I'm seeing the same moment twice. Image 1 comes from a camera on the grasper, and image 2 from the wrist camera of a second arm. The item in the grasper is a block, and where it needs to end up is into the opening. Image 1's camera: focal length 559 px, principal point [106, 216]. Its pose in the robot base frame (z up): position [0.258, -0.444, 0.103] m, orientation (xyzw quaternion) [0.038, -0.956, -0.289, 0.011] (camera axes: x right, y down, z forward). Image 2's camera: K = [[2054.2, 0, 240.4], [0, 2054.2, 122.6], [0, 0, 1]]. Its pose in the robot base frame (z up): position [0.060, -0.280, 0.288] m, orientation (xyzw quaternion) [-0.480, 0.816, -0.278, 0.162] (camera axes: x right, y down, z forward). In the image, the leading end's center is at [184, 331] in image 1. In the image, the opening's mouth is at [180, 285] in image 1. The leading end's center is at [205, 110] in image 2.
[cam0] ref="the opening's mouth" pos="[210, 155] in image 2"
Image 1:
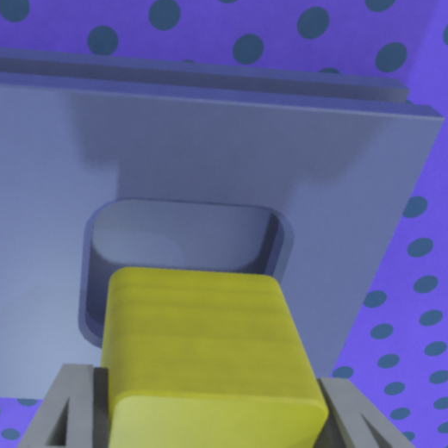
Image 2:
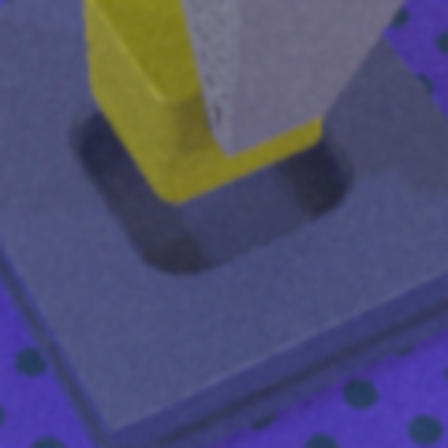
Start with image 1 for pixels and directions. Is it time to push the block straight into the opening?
Yes. It's lined up and straight, so slide it straight in.
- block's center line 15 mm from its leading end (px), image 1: [195, 400]
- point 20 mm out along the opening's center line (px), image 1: [193, 364]
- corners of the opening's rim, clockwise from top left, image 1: [94, 201], [295, 214], [250, 354], [82, 345]
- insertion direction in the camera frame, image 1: [0.00, -0.55, 0.83]
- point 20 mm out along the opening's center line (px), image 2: [209, 79]
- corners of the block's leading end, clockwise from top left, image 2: [88, 83], [239, 20], [324, 137], [168, 207]
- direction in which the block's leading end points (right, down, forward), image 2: [0.00, 0.61, 0.79]
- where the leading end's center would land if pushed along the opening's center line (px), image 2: [206, 155]
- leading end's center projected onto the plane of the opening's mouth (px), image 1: [177, 287]
